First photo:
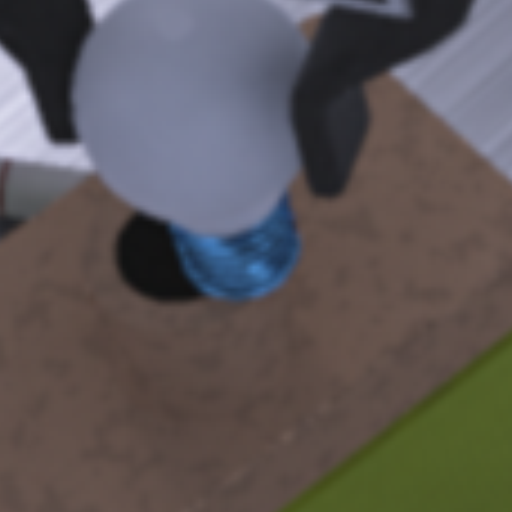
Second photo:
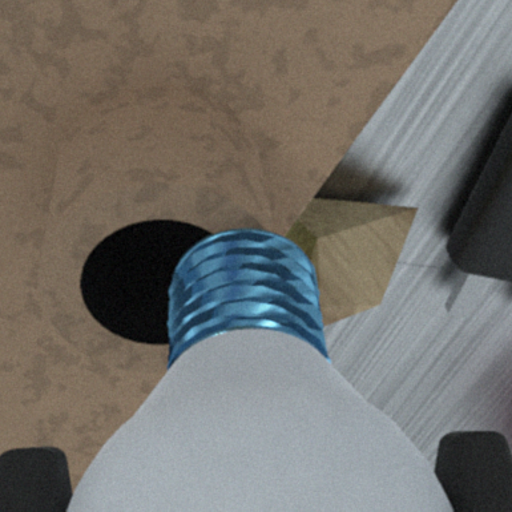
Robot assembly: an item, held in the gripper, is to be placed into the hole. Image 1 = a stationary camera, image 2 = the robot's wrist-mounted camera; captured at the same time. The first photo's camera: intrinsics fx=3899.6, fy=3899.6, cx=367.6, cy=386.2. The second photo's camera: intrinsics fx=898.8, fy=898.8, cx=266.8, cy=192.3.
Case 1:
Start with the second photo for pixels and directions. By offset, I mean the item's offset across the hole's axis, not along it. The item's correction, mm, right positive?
-9 mm
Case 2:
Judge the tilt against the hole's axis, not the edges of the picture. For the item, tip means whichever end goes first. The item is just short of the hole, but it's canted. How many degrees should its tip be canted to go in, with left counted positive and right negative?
+3°
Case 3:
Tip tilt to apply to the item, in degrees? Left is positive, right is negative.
+3°
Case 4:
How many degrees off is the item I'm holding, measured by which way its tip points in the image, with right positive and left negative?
3°
